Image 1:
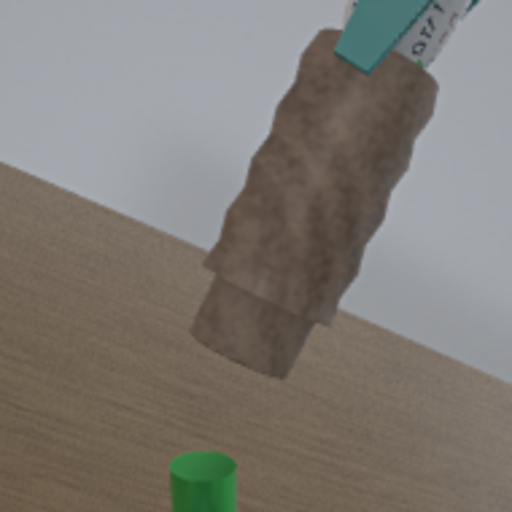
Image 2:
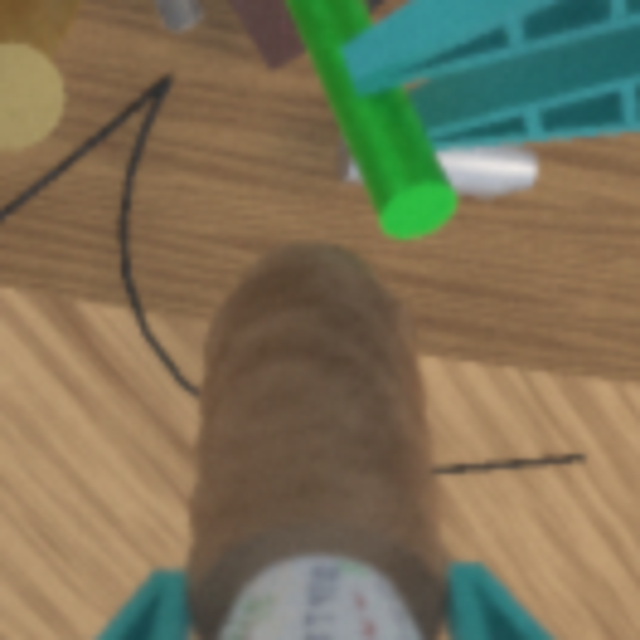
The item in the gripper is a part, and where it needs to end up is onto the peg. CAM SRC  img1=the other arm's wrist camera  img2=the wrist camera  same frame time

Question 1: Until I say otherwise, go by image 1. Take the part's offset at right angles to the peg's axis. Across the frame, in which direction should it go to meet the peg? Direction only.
left
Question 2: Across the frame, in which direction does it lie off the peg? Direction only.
right
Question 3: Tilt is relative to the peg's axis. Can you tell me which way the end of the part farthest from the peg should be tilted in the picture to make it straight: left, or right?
Left
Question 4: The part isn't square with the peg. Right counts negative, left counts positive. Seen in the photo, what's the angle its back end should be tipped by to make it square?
26°
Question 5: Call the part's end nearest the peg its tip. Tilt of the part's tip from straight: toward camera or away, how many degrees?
Toward, 10°
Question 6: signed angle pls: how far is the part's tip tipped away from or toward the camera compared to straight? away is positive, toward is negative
-10°
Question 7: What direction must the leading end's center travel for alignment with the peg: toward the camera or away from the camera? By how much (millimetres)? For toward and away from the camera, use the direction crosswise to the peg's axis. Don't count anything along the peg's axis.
15 mm toward
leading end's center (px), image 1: (237, 354)
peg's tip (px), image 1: (203, 465)
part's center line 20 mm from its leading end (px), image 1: (299, 227)
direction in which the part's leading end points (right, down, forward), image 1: [-0.43, 0.90, 0.08]
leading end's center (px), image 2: (310, 308)
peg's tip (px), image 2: (419, 211)
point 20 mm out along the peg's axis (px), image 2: (485, 359)
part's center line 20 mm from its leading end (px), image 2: (313, 421)
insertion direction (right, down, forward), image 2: [-0.29, -0.68, 0.67]
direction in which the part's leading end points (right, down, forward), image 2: [-0.01, -0.37, 0.93]
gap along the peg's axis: 10 mm
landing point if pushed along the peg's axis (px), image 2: (282, 234)
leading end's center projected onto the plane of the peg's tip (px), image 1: (238, 419)
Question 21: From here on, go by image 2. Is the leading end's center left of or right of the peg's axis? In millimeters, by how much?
14 mm left
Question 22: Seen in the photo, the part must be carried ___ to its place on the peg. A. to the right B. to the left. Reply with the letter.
A
